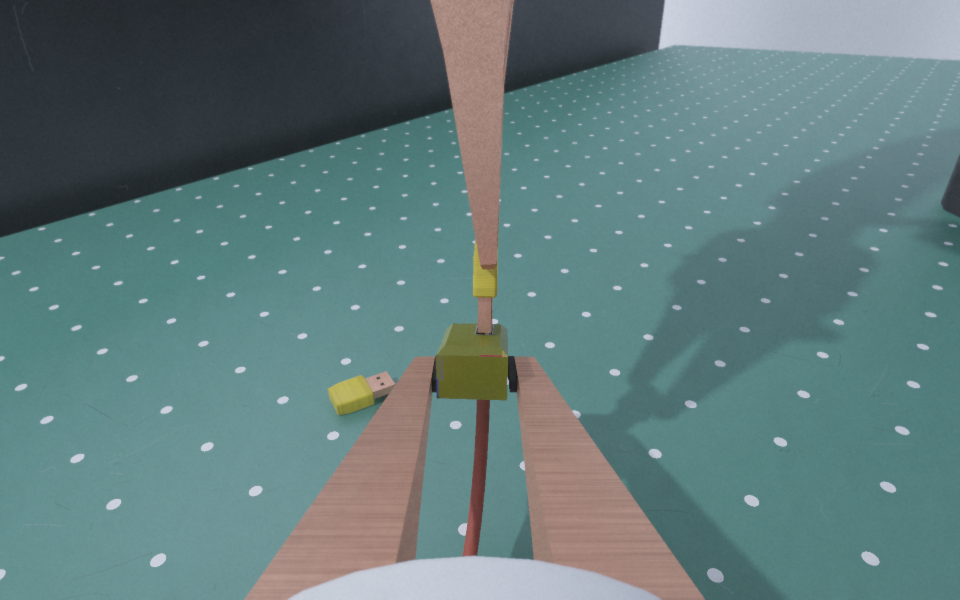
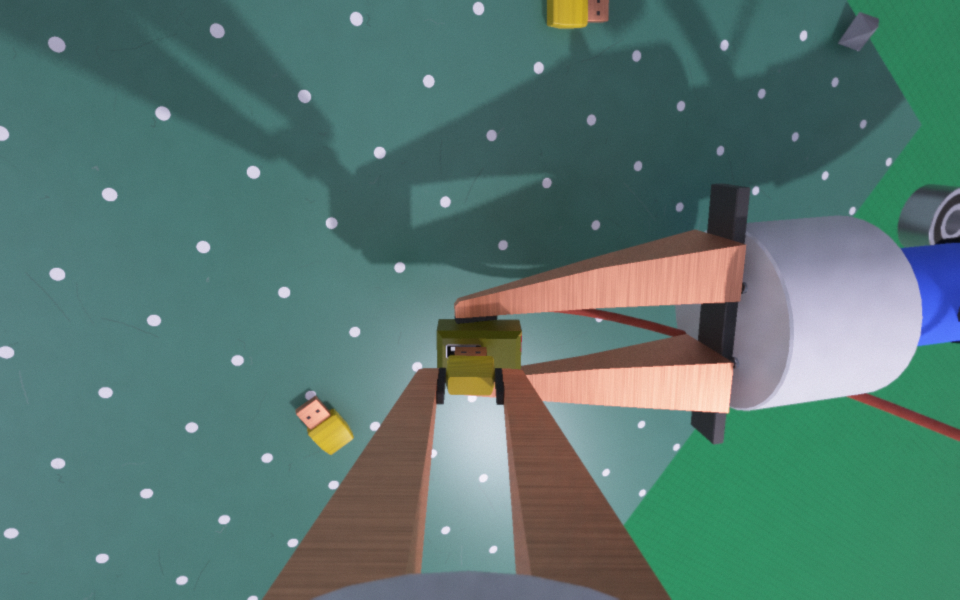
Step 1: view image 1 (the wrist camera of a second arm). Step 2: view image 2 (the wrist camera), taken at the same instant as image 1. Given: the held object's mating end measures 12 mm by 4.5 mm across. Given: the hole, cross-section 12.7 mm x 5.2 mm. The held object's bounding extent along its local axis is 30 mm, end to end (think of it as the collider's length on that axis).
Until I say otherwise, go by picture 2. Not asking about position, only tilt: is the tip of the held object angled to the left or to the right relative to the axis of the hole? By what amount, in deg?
0°

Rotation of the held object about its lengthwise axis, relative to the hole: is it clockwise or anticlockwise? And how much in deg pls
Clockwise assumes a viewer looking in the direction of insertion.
0°

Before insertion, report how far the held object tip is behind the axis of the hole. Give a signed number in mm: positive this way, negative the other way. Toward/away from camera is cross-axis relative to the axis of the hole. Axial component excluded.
-0.3
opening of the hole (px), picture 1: (484, 329)
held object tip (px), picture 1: (485, 328)
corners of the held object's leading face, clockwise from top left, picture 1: (479, 324), (492, 324), (491, 333), (477, 333)
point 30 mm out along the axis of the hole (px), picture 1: (485, 240)
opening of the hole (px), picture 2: (463, 351)
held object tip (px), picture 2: (470, 352)
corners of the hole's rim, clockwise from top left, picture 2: (447, 345), (480, 345), (480, 358), (447, 357)
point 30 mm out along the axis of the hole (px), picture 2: (462, 385)
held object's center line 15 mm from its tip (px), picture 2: (470, 368)
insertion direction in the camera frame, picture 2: [0.00, -0.29, 0.96]
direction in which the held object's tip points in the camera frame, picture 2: [0.00, -0.29, 0.96]
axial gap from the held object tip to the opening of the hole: 1.0 mm
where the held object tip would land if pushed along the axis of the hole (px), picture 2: (470, 351)
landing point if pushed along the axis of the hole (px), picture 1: (485, 331)

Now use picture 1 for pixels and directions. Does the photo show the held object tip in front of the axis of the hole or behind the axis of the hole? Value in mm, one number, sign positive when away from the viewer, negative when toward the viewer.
-2.8

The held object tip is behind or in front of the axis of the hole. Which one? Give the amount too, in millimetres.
2.8 mm in front
